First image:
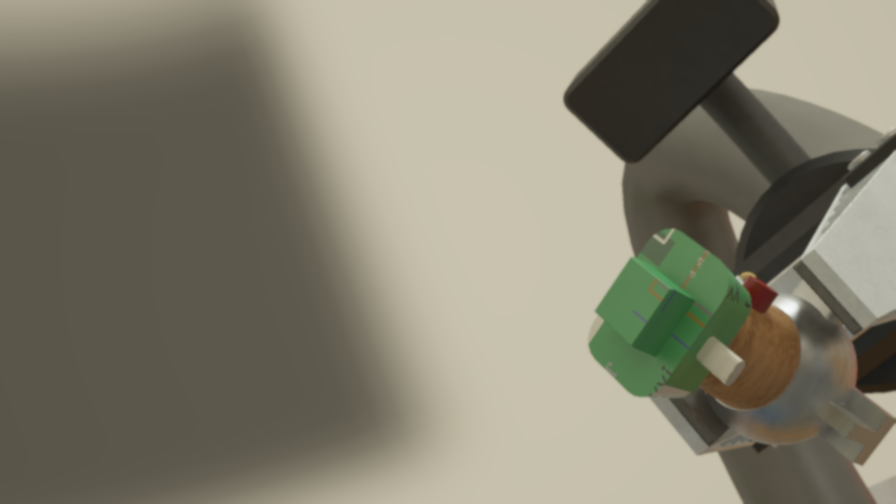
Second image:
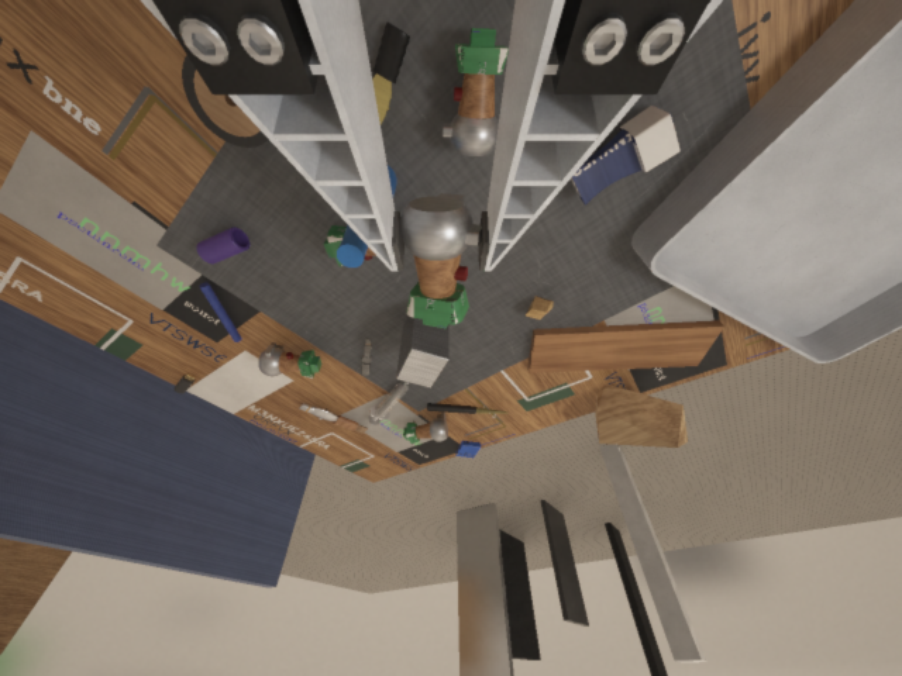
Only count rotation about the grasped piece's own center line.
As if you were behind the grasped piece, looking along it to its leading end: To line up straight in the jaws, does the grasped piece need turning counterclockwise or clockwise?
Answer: Counterclockwise
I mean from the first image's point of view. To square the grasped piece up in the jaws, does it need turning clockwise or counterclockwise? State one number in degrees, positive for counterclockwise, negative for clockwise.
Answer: -18
